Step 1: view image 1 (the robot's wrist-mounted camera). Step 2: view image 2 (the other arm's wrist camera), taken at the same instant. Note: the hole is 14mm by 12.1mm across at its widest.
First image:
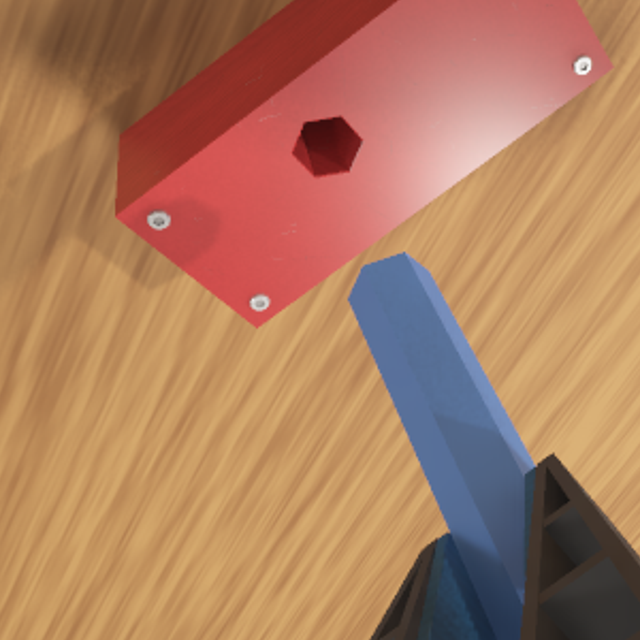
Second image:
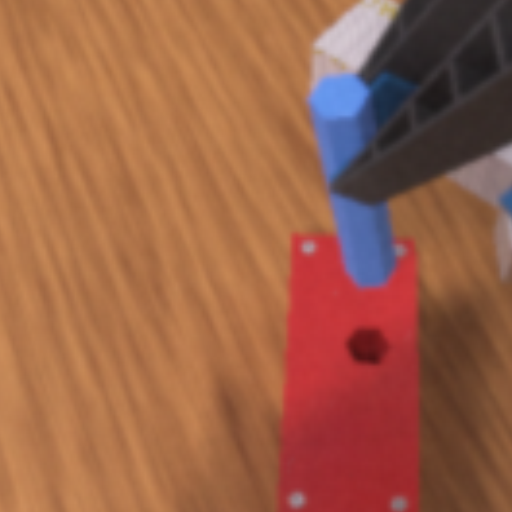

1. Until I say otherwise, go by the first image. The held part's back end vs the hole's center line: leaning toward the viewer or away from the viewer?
Away
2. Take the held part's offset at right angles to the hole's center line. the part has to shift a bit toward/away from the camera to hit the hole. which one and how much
toward, 2.0 mm
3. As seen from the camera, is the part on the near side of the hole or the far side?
far
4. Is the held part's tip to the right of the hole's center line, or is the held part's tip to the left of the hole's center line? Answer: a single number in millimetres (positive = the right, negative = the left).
2.1
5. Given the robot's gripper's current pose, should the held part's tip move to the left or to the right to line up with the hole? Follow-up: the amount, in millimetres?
Left, 2.1 mm
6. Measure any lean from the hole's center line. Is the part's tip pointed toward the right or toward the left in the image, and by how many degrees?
Toward the left, 5°
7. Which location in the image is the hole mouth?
(327, 147)
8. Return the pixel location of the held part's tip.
(388, 283)
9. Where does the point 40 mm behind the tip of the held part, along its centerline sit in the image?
(488, 486)
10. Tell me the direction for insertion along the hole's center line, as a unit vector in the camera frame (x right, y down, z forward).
[-0.32, -0.58, 0.75]
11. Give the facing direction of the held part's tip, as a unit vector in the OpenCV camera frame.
[-0.42, -0.65, 0.63]
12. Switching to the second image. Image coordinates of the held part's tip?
(371, 268)
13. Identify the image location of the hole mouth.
(368, 345)
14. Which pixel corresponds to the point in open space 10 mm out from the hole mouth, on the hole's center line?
(370, 328)
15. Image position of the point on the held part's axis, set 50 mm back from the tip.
(350, 156)
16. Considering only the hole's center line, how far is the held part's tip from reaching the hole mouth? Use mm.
44.7 mm
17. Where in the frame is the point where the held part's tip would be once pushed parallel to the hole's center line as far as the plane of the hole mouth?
(359, 348)
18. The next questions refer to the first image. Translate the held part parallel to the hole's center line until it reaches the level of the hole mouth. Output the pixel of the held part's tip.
(340, 152)
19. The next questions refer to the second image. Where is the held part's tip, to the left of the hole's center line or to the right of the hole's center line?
Left
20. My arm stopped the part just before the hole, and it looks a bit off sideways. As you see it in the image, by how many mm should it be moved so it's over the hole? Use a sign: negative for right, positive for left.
-2.4 mm
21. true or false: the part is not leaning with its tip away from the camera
false
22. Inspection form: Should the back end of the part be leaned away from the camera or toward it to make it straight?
The back end should be leaned 2° away from the camera.
